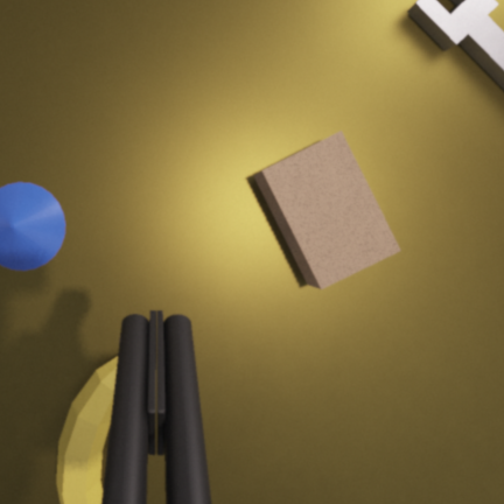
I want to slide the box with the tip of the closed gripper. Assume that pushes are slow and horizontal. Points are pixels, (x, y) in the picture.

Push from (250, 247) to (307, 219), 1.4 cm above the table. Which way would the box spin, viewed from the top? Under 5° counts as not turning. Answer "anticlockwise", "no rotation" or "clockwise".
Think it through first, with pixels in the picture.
In the picture, it goes mostly right.
The center of mass is at (323, 211).
The push's line passes through the center of mass.
Pushing right, through the center of mass, slides it with almost no turn.
Answer: no rotation
